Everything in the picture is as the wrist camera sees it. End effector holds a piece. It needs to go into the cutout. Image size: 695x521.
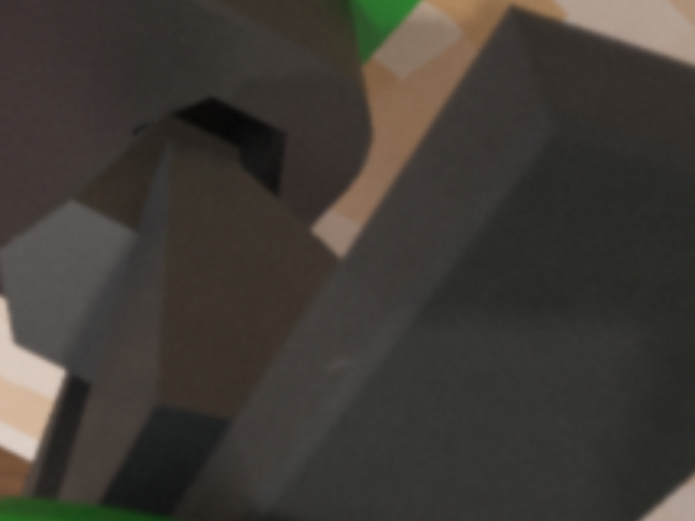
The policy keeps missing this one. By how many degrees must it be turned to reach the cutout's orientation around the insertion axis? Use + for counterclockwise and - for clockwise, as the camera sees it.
-12°

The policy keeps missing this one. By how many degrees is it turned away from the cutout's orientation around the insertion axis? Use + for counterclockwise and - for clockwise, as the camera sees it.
12°

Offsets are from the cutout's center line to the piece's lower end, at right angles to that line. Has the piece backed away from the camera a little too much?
No

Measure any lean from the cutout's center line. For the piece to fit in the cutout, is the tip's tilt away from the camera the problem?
Yes

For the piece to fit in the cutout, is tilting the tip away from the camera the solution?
No

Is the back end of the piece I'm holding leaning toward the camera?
Yes.

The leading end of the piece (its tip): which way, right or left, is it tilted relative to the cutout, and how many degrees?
Right, 13°

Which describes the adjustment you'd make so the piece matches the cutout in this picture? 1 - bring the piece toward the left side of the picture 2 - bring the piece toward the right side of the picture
2
